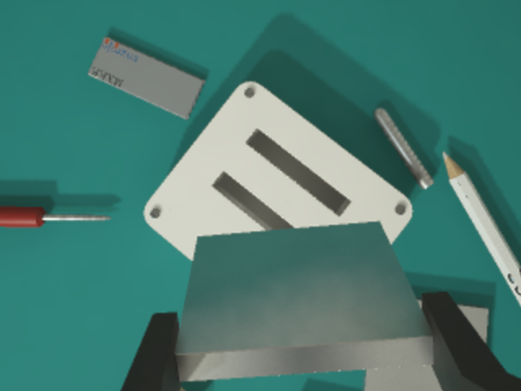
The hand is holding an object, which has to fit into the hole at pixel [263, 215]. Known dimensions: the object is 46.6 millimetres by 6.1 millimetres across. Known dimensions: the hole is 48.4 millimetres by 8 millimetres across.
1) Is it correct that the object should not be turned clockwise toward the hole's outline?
No
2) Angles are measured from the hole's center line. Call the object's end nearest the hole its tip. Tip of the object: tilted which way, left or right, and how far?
3° to the left
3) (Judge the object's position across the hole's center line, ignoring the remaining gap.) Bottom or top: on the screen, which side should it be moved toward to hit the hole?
bottom
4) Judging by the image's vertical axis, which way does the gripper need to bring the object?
Down
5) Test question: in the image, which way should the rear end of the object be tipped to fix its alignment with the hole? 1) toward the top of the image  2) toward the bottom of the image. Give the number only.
1
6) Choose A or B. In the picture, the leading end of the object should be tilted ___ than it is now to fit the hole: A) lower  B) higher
A
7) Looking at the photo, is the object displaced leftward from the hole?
No
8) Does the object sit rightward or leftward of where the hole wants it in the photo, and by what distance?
Rightward, 9.6 mm
